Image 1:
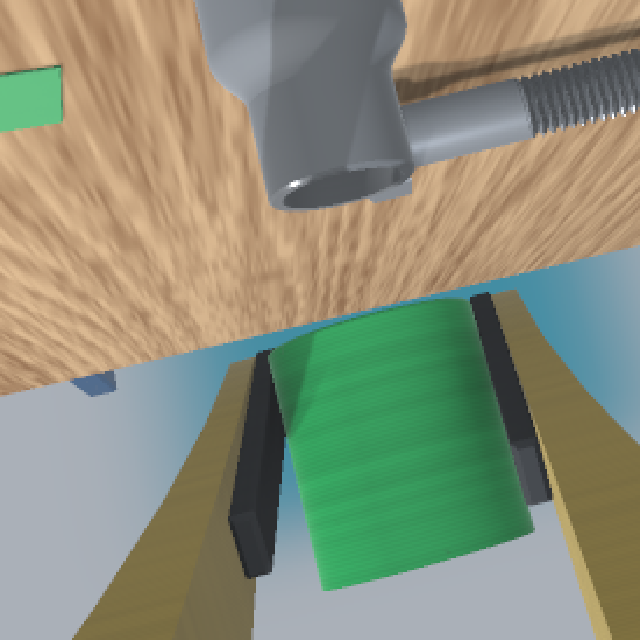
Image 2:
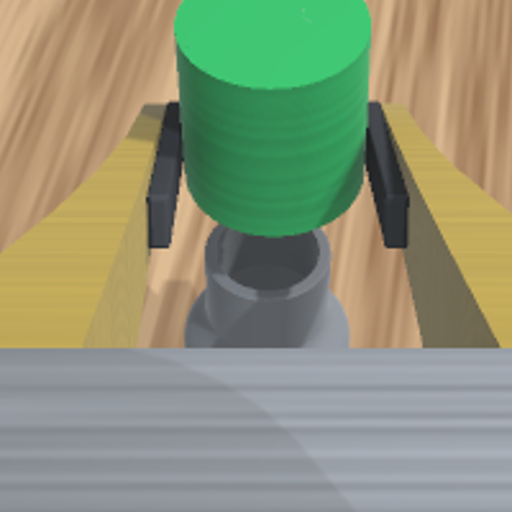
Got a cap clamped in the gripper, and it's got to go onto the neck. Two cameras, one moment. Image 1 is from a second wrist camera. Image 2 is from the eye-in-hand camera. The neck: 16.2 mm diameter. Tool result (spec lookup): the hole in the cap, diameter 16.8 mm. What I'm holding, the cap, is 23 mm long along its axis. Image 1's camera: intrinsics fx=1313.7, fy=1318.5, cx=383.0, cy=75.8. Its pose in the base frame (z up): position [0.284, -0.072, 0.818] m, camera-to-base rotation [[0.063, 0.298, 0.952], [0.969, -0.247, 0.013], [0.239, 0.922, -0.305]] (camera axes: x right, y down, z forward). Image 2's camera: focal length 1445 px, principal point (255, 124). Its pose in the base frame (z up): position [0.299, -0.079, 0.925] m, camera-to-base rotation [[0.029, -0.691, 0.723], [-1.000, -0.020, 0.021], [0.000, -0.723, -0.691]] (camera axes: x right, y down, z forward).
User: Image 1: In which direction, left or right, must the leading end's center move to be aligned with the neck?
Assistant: Right
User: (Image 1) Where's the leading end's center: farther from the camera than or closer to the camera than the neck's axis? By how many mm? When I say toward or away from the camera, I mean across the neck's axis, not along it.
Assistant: 0.6 mm closer
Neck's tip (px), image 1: (343, 188)
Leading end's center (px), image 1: (369, 328)
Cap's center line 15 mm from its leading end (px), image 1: (407, 475)
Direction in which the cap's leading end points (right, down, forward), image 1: [-0.26, -0.92, 0.30]
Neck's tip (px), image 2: (267, 250)
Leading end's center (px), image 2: (274, 171)
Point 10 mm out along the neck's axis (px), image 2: (268, 196)
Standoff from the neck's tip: 15.1 mm
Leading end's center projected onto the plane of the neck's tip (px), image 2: (273, 254)
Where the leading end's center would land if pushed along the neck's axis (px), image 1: (335, 188)
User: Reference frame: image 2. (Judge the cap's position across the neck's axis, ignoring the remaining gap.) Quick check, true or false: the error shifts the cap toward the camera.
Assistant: True
